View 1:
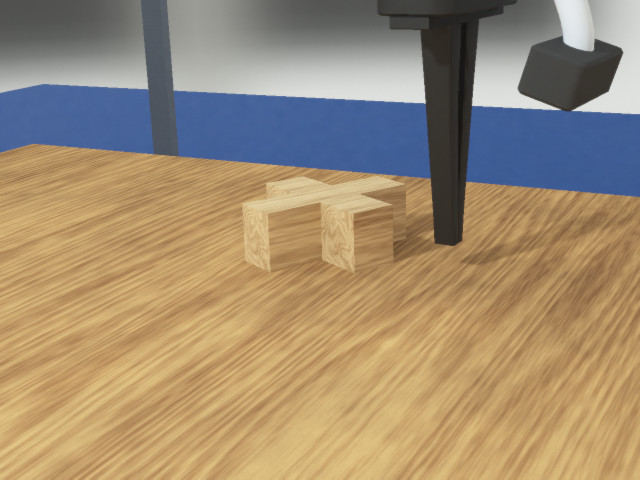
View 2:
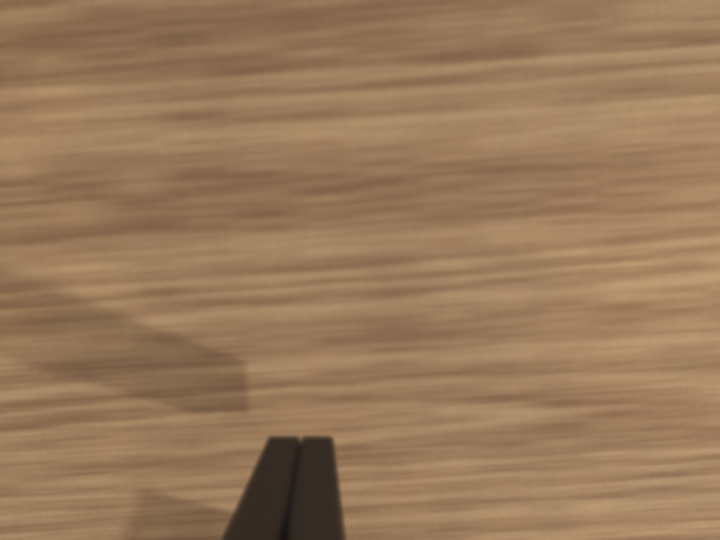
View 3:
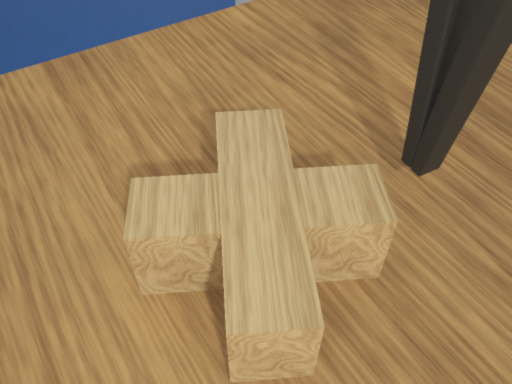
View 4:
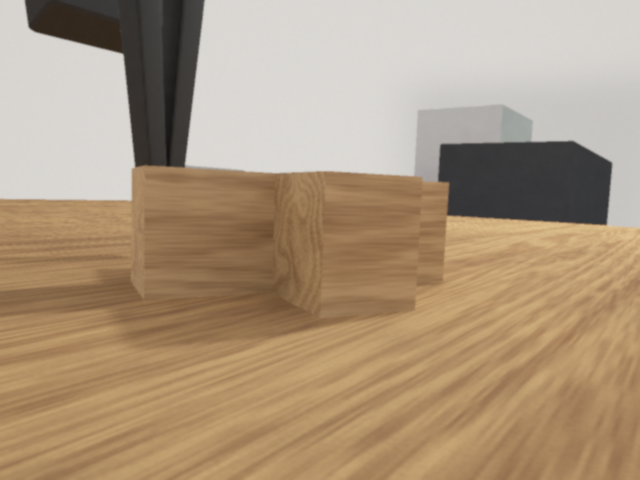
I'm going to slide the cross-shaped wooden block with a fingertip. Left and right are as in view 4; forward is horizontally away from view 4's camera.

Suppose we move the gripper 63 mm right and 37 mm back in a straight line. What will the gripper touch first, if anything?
The cross-shaped wooden block
